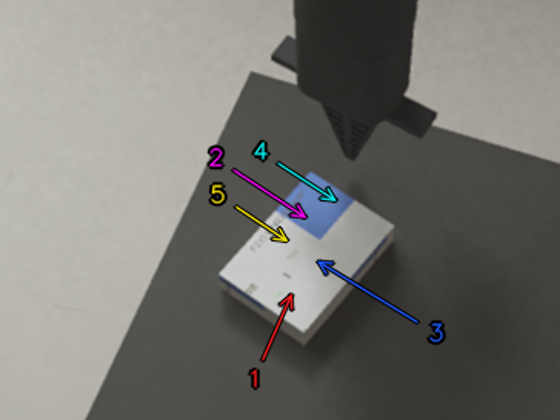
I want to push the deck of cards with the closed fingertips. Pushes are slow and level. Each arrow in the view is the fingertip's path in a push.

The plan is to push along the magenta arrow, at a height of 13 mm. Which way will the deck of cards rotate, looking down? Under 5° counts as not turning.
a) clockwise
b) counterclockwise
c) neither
a
